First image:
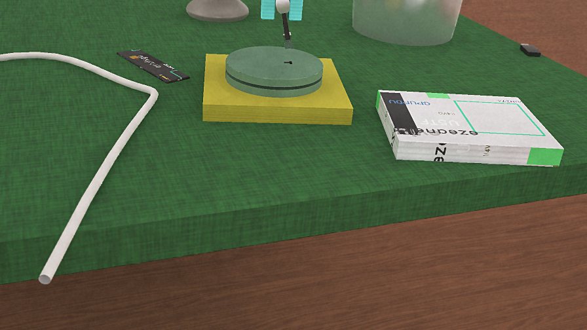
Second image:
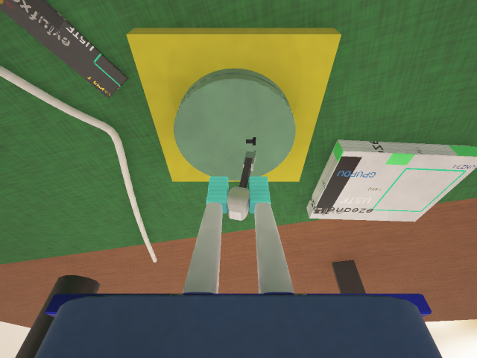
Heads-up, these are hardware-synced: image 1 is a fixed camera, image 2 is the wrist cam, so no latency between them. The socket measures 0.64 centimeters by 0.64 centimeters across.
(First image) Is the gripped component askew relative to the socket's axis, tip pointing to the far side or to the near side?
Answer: Far side
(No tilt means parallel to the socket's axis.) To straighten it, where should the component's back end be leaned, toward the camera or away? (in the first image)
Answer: It should be leaned away from the camera.
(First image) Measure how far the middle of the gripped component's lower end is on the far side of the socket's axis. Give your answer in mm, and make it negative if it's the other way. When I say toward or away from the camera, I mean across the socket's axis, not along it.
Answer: 0.0
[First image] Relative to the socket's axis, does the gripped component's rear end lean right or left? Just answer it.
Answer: Left
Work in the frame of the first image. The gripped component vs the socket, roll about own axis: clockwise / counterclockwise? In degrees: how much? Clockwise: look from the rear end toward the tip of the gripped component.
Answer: Can't tell exactly from this view: somewhere between 17° clockwise and 14° counterclockwise. A closer look or another angle would help.
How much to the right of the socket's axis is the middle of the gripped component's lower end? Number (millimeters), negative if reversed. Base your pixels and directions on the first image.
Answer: -0.1
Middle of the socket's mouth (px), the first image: (288, 62)
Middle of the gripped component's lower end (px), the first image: (289, 47)
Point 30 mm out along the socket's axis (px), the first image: (290, 25)
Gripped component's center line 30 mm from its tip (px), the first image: (283, 10)
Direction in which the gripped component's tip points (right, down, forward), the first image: [0.13, 0.83, 0.54]
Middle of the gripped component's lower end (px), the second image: (251, 153)
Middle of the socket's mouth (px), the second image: (250, 141)
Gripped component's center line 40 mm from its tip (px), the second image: (237, 208)
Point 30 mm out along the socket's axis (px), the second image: (252, 174)
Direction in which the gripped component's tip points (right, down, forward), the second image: [0.21, -0.75, 0.63]
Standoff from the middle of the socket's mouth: 12.0 mm
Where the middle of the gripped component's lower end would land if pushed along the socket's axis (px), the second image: (250, 141)
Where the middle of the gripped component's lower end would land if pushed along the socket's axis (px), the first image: (287, 62)
